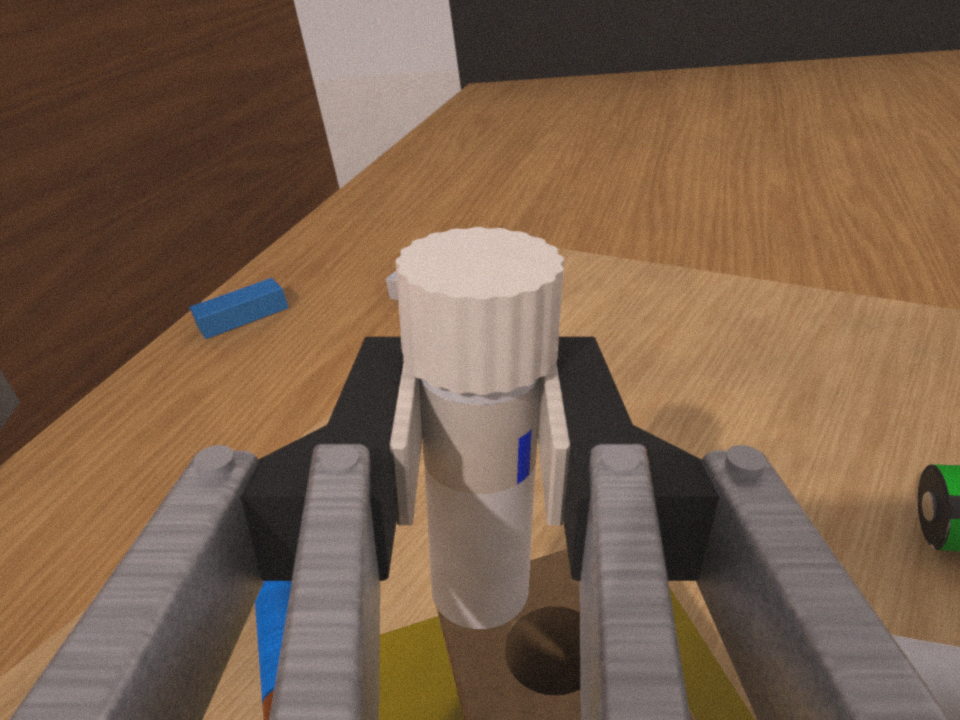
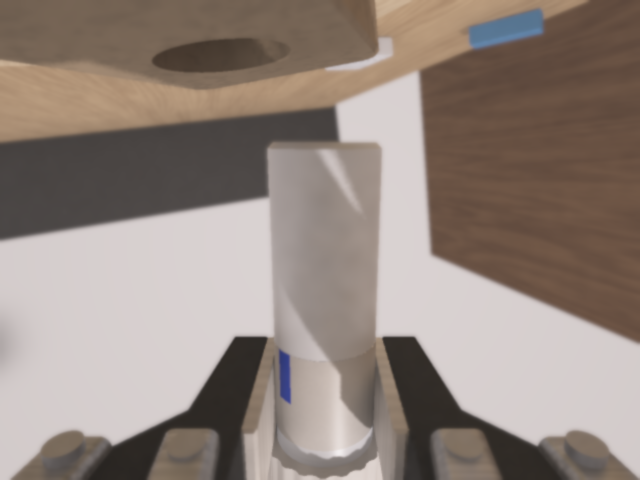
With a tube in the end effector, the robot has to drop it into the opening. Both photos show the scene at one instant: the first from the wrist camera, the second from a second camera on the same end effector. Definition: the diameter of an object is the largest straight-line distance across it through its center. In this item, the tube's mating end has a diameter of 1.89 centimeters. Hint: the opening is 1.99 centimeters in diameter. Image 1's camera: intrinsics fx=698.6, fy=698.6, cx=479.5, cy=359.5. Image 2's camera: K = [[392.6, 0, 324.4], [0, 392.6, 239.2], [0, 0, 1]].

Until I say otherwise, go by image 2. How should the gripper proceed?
Swing the tube's back end 7° right, pivoting on its tip. Shift the tube 13.6 mm left and 3.1 mm towards the camera. Then slide it straight in.
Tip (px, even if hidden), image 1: (480, 590)
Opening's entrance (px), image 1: (554, 648)
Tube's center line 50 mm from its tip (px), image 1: (480, 380)
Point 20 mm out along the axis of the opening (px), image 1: (546, 582)
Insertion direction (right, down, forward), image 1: [0.13, 0.83, 0.54]
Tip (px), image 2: (324, 142)
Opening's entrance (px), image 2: (223, 57)
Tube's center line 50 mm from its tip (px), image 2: (324, 404)
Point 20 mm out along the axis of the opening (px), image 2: (247, 192)
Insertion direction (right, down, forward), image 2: [-0.13, -0.96, -0.24]
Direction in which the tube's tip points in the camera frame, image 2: [0.00, -0.97, -0.24]
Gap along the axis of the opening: 13.8 mm
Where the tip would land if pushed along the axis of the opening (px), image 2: (313, 52)
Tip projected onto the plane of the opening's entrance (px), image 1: (488, 633)
